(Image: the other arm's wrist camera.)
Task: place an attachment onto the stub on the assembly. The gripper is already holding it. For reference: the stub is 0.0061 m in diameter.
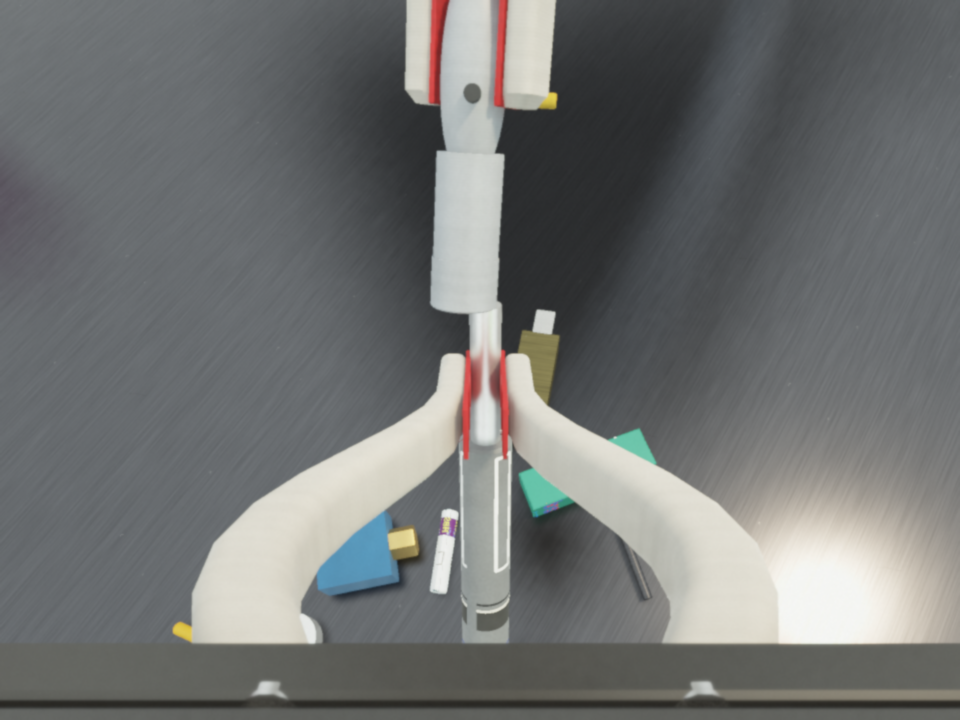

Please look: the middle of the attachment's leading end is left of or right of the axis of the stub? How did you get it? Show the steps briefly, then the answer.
Leading end at (463, 306), stub at (485, 304)
Gap along the axis ≈ 3.5 mm
Pushed straight on, it lands at (463, 324)
Its miss has a component of 22.0 px left
Scale that way ≈ 5.41 px/mm
Offset = 22.0 / 5.41 = 4.1 mm
=> Left

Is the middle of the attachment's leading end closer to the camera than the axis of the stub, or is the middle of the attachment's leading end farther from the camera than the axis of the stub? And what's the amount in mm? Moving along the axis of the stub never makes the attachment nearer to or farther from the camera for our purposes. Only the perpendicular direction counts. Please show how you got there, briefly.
Leading end at (463, 306), stub at (485, 304)
Gap along the axis ≈ 3.5 mm
Pushed straight on, it lands at (463, 324)
Its miss has a component of 19.7 px closer to the camera
Scale that way ≈ 1.87 px/mm
Offset = 19.7 / 1.87 = 10.5 mm
=> 10.5 mm closer

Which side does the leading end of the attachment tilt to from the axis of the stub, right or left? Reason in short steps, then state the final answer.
Leading end at (463, 306)
30 mm back along its center line: (471, 127)
If it were straight, that would be at (460, 128)
The difference has a component of 10.6 px right
At about 6.19 px/mm, that's 10.6 / 6.19 = 1.7 mm
Its rear end leans asin(1.7 / 30) = 3° that way, so its leading end points left
=> Left

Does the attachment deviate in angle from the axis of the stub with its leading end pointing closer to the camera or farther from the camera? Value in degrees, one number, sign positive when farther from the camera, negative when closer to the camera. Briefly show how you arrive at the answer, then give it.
If it were straight, the attachment would be seen about 71° from end-on
It's seen about 77° from end-on
Its rear end leans 77 - 71 = 6° farther from the camera, so its leading end points closer to the camera
=> -6

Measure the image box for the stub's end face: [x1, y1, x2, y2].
[469, 299, 501, 310]

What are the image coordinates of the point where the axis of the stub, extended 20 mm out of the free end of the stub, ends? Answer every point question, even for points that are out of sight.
(485, 200)

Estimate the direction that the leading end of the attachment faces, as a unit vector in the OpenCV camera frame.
[-0.06, 0.95, 0.30]
